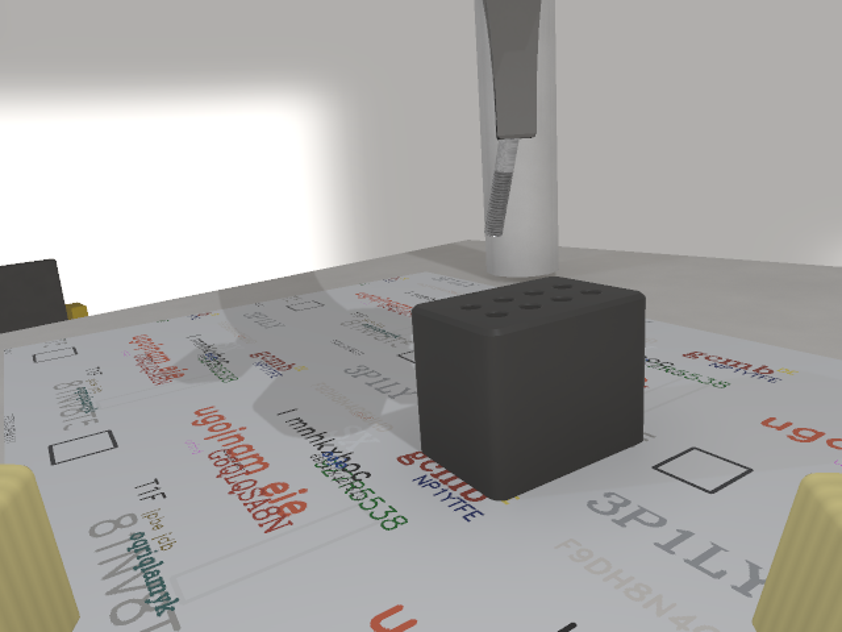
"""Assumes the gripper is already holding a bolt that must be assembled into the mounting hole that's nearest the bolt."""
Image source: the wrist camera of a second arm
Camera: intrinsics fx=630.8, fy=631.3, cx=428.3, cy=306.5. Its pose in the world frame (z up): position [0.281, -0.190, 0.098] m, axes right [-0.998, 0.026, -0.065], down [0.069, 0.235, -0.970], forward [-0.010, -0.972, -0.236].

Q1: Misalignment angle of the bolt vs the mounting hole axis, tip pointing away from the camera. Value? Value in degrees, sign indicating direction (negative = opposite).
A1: 13

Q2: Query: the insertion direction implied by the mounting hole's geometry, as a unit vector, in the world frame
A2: [0.00, 0.00, -1.00]

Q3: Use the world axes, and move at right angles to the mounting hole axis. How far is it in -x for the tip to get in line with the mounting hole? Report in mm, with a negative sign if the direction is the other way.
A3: 2.5

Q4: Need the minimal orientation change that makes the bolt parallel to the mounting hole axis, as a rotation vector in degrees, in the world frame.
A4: [14, 10, 0]

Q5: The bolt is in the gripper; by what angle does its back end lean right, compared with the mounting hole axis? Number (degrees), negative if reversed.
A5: 11

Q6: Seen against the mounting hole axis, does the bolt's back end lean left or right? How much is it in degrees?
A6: Right, 11 deg

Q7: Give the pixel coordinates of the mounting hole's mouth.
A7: (503, 299)

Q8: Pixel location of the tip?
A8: (493, 233)

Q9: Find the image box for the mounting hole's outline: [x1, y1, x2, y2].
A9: [493, 297, 513, 302]

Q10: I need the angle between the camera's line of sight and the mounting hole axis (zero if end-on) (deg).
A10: 77 deg

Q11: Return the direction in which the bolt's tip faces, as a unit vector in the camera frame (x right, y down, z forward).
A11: [-0.11, 0.88, 0.46]

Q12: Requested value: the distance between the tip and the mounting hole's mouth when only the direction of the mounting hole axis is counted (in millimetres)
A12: 21.3 mm

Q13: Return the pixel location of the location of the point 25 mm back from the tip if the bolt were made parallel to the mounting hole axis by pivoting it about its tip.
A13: (489, 151)

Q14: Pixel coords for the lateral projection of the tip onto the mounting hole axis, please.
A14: (500, 233)

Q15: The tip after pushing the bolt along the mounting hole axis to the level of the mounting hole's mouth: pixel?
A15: (495, 300)
